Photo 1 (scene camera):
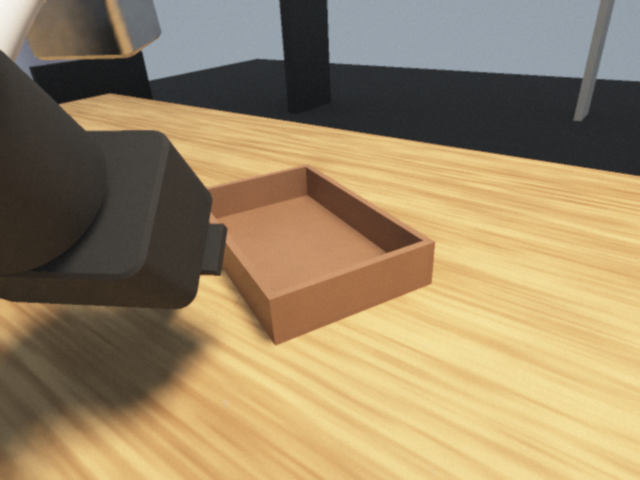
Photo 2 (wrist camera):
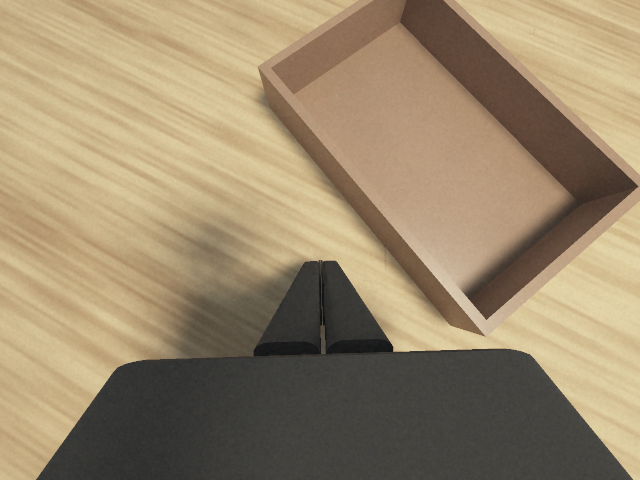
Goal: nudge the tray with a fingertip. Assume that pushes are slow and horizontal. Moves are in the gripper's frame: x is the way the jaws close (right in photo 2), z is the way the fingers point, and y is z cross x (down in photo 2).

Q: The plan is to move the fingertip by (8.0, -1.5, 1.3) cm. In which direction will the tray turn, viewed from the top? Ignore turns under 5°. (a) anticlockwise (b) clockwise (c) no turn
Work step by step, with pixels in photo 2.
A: The push goes from (320, 264) to (504, 213).
In photo 2, it goes mostly right.
The center of mass is at (428, 147). Projected to the push's height, it's at (431, 143).
The push's line passes below the center of mass.
Pushing right, below the center of mass, turns it counterclockwise.
Answer: a

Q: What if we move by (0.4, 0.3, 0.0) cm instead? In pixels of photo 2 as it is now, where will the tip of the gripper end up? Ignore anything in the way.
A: (330, 270)
